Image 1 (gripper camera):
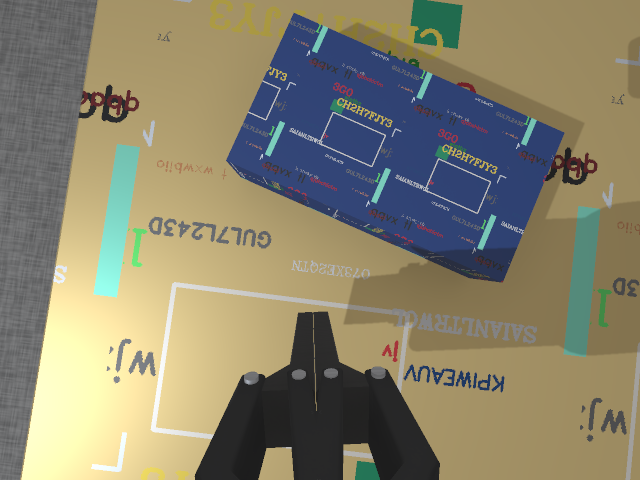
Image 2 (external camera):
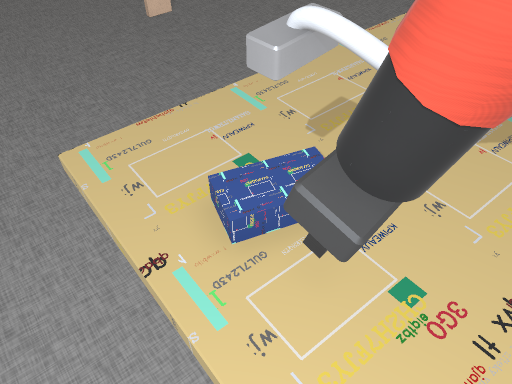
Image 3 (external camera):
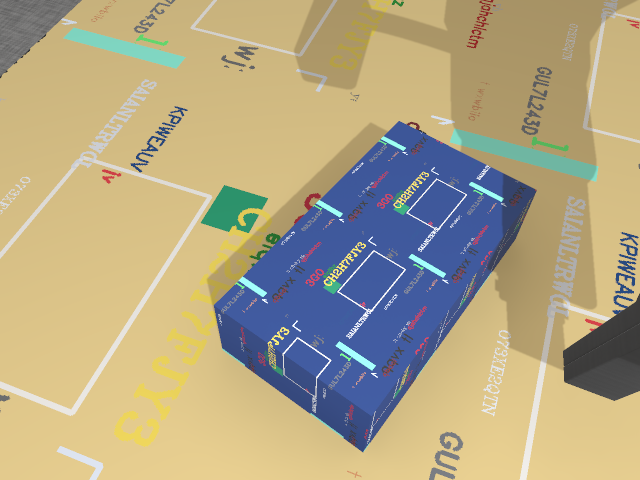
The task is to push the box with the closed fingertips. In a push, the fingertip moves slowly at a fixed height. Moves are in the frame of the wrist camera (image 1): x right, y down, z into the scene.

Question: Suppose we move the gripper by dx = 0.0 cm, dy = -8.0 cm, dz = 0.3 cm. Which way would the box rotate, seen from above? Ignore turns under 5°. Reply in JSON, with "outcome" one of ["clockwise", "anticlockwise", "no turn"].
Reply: {"outcome": "clockwise"}

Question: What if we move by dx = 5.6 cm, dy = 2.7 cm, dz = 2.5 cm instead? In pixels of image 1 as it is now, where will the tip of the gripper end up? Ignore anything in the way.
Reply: (424, 374)

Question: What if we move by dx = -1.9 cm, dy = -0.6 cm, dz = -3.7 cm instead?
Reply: (258, 342)

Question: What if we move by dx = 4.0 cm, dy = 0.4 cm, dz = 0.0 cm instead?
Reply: (403, 344)
